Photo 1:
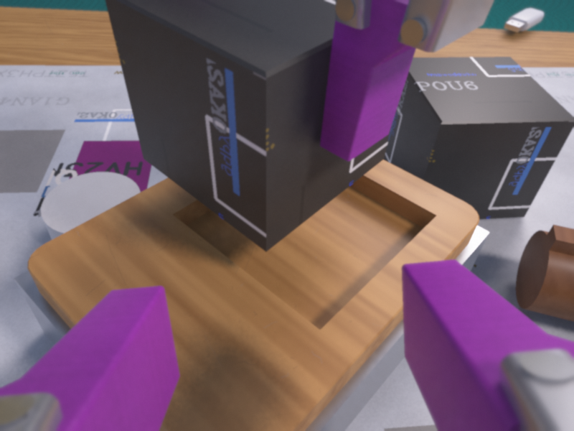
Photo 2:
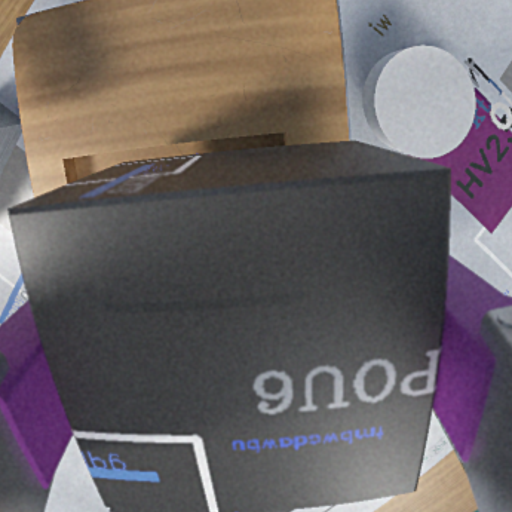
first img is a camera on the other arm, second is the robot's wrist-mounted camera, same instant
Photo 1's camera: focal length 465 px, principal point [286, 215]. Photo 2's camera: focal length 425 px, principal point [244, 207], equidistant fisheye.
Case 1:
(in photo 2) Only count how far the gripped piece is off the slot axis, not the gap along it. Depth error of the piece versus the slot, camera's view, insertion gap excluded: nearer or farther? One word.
nearer
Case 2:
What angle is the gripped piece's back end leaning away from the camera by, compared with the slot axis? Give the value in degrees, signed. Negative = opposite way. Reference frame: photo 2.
-2
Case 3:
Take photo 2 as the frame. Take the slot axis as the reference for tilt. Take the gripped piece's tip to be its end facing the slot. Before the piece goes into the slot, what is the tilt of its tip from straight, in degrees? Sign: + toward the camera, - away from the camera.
-2°
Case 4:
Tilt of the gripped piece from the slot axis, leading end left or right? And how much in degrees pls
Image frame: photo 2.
2 degrees right
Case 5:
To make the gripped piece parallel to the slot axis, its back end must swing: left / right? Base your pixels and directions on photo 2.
right
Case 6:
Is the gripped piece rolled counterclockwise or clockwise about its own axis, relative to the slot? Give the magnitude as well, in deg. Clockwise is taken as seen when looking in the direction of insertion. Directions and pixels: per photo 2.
0 degrees
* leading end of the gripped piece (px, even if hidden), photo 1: [265, 160]
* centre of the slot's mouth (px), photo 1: [307, 214]
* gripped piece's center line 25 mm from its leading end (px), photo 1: [265, 95]
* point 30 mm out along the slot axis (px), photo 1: [315, 140]
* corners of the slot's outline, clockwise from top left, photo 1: [172, 214], [298, 139], [436, 215], [320, 329]
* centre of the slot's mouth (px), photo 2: [184, 254]
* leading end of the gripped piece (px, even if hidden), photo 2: [248, 261]
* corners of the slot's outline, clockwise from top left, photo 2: [62, 159], [286, 132], [300, 338], [106, 350]
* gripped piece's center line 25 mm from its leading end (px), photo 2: [246, 304]
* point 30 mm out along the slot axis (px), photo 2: [167, 303]
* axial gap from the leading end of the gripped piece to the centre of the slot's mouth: 1.36 cm
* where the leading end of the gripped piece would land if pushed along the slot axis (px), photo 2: [248, 243]
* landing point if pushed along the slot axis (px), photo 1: [264, 191]
